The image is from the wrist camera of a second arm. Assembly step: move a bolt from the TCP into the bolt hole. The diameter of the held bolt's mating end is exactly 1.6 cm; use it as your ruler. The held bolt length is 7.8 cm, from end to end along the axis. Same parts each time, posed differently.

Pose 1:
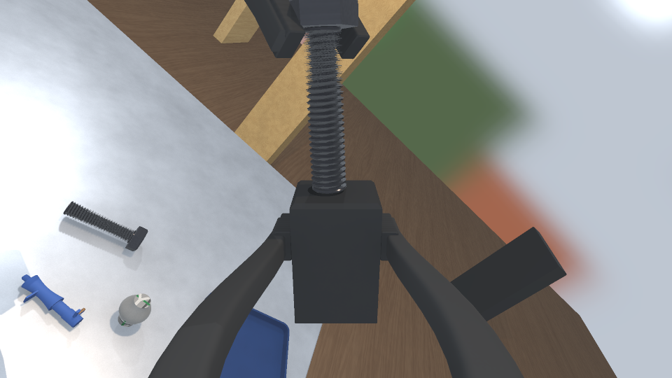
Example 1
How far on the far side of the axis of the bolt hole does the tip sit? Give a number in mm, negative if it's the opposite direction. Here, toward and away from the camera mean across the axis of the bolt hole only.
1
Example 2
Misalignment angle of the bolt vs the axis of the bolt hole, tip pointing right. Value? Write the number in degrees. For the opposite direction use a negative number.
2.1

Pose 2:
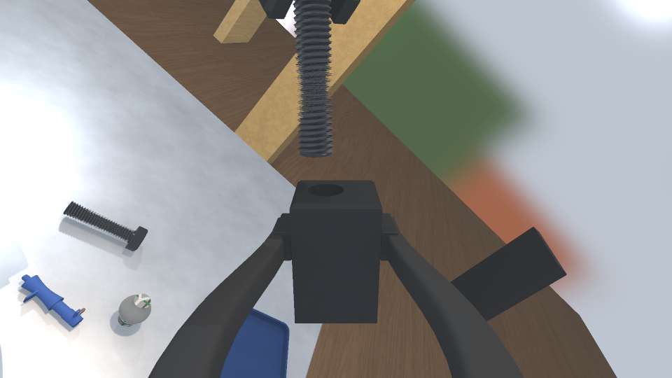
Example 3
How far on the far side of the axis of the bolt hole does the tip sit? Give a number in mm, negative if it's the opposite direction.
5
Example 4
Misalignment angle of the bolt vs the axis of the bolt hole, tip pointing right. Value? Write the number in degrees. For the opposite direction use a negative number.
0.2

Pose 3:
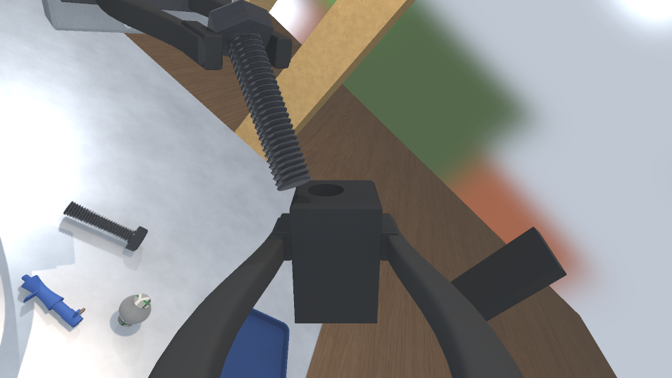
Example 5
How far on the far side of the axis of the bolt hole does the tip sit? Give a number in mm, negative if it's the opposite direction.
-10
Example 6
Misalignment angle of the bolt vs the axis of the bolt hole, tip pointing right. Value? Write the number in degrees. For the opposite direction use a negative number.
18.4

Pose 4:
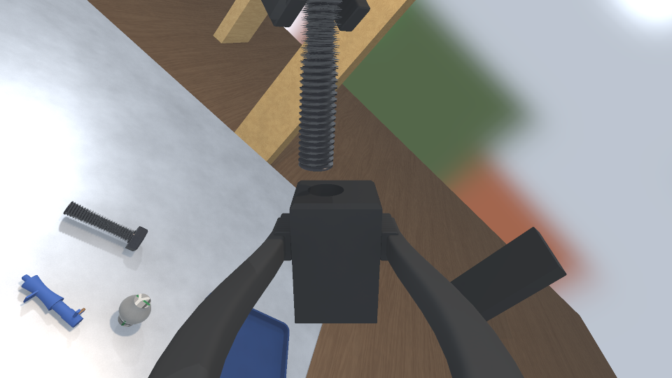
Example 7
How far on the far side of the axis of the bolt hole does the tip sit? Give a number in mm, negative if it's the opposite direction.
1
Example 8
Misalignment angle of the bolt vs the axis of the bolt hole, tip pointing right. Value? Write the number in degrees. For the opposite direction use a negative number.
-3.1

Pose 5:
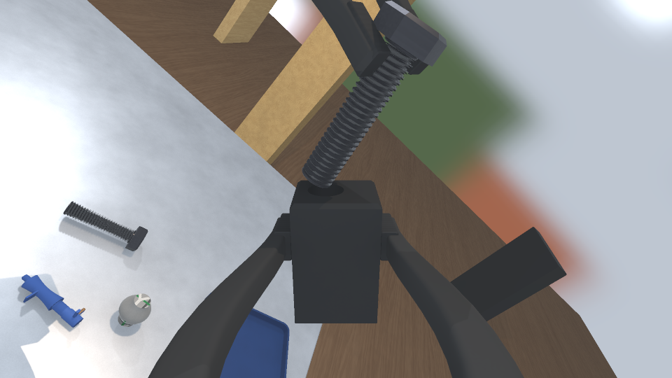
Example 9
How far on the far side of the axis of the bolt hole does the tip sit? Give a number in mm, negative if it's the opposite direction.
6
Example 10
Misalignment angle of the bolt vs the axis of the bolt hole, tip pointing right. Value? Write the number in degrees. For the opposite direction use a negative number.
-30.7
